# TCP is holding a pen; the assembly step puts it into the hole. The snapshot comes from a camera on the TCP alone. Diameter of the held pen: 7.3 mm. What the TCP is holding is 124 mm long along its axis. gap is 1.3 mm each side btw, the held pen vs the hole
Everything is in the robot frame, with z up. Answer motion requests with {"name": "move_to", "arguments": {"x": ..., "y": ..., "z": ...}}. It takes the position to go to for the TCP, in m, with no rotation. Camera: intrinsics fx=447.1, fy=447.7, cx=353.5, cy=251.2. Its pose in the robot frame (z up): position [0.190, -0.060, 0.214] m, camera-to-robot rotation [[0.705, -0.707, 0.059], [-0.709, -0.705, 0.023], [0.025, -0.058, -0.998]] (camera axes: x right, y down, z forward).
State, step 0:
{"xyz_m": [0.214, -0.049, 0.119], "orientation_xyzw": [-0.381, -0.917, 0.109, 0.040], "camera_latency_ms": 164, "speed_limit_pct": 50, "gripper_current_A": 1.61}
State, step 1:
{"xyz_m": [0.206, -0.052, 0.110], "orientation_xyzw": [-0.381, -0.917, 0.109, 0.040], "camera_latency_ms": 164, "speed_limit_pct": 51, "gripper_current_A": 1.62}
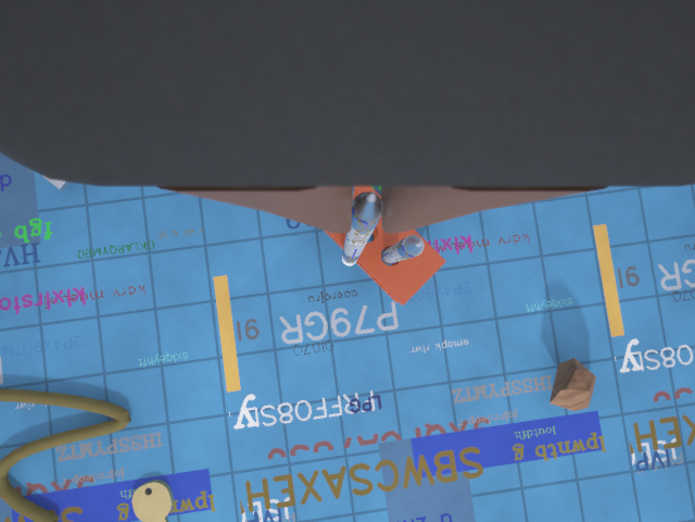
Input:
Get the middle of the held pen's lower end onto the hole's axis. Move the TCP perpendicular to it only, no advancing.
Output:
{"name": "move_to", "arguments": {"x": 0.221, "y": -0.049, "z": 0.110}}
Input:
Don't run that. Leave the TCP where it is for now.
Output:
{"name": "move_to", "arguments": {"x": 0.206, "y": -0.052, "z": 0.110}}
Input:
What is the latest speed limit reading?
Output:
51%
